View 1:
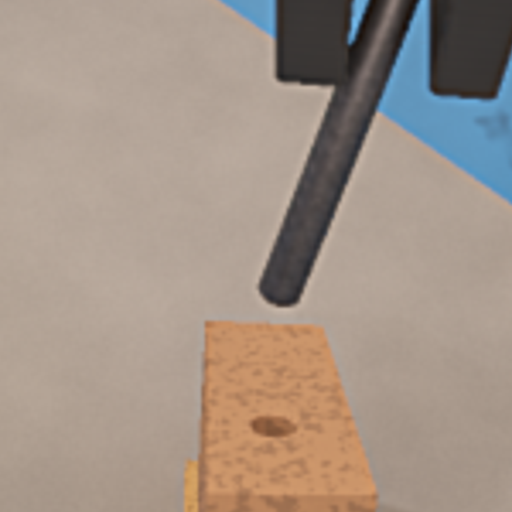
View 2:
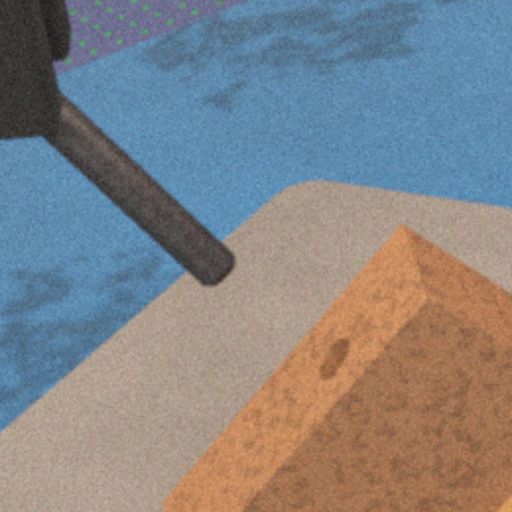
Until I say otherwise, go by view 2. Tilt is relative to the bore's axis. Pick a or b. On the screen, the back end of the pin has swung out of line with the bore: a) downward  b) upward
b
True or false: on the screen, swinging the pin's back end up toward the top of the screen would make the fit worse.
True
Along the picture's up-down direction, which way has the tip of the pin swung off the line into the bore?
Downward
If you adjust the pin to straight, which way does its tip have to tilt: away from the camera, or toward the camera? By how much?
Away from the camera, 11 degrees
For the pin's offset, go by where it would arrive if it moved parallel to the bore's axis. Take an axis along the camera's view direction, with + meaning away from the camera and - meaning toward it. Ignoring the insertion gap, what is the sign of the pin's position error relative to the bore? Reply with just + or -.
-
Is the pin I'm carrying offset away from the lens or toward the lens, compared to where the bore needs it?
It's offset toward the lens.
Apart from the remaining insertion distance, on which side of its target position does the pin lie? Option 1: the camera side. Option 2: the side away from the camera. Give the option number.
1
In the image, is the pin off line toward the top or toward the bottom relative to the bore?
Toward the top
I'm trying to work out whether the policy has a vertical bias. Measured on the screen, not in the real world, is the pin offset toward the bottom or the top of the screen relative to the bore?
Top
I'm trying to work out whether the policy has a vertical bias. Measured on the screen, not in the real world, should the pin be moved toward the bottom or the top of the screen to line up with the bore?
Bottom
